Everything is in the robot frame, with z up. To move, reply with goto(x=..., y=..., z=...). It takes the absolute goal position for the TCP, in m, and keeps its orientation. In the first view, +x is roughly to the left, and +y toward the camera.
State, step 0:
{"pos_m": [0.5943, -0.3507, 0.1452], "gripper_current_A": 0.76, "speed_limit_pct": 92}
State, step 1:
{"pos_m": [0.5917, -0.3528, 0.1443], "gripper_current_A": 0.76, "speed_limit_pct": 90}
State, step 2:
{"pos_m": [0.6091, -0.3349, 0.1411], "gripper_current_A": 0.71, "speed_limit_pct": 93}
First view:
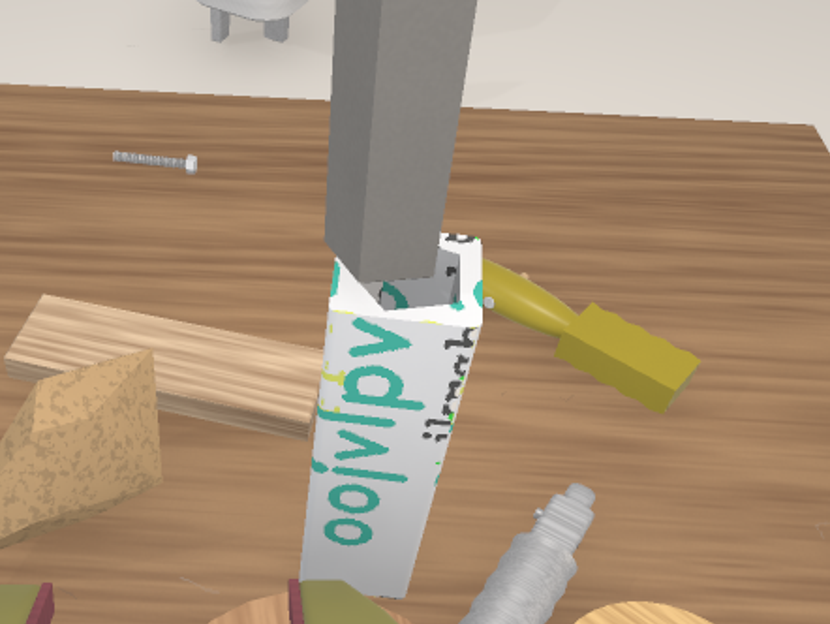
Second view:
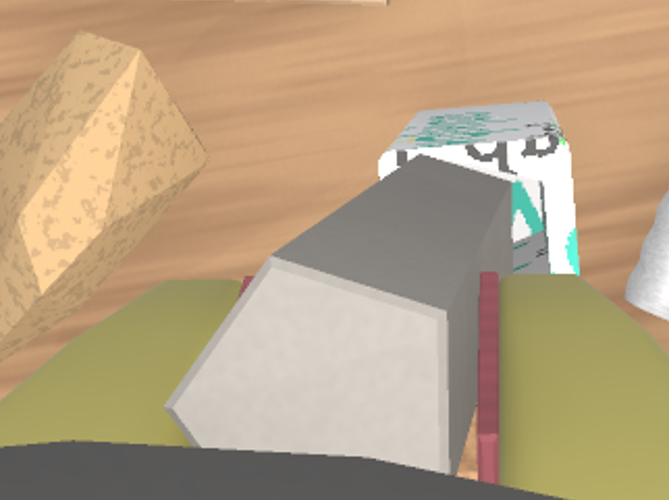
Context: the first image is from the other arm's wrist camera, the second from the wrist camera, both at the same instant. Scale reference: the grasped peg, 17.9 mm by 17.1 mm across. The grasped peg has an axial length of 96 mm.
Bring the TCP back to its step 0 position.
goto(x=0.5943, y=-0.3507, z=0.1452)
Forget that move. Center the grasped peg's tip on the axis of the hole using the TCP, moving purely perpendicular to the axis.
goto(x=0.6055, y=-0.3333, z=0.1411)
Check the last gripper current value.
0.71 A
